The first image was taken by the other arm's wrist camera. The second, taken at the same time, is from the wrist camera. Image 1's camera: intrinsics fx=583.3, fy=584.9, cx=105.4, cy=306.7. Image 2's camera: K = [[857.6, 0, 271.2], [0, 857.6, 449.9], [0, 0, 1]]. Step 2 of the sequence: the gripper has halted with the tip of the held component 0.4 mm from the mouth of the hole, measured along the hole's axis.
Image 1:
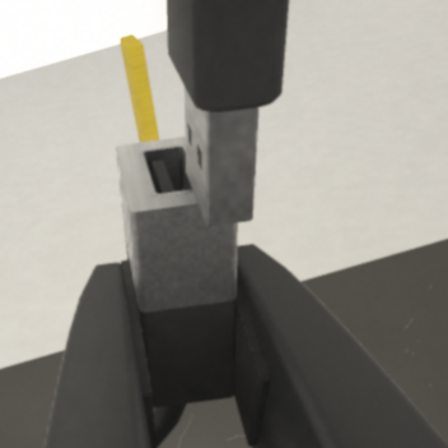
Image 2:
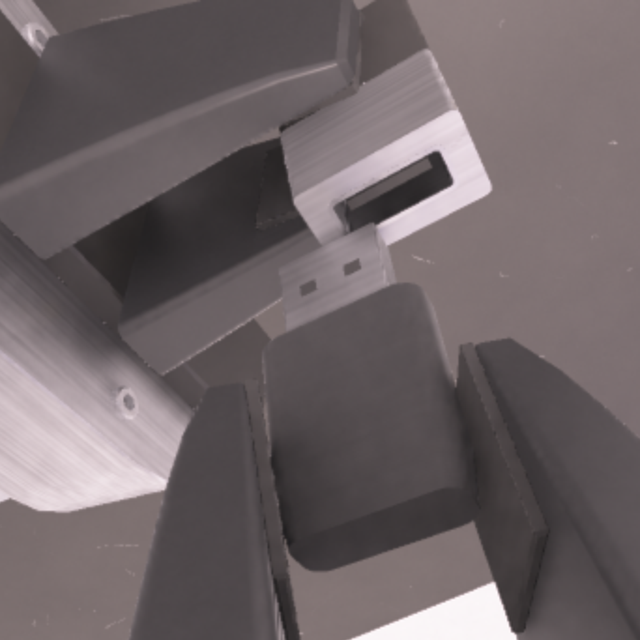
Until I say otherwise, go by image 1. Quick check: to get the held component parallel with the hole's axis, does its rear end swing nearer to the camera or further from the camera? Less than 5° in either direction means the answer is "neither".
neither
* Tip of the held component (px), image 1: (217, 195)
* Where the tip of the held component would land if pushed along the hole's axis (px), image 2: (332, 255)
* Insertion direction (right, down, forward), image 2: [-0.10, -0.77, 0.64]
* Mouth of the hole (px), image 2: (393, 195)
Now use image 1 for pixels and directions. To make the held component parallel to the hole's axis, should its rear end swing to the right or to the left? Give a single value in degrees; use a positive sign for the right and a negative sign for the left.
-1
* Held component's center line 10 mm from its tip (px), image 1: (218, 98)
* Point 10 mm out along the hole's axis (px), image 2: (412, 252)
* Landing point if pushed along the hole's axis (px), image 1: (217, 199)
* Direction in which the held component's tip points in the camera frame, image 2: [-0.07, -0.78, 0.62]
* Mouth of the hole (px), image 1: (170, 168)
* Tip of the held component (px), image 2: (332, 257)
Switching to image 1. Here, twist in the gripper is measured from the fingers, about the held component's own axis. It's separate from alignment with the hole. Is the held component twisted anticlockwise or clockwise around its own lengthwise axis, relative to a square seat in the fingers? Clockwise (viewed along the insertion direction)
Anticlockwise
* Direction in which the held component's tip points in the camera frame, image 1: [0.11, 0.78, 0.62]
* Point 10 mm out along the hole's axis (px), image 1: (165, 80)
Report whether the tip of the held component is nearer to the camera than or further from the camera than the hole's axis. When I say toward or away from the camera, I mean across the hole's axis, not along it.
Nearer
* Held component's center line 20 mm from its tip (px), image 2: (356, 387)
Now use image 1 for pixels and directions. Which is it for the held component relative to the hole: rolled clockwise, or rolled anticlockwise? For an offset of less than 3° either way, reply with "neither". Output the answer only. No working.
neither
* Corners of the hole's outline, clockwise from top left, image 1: (142, 151), (182, 146), (202, 188), (156, 195)
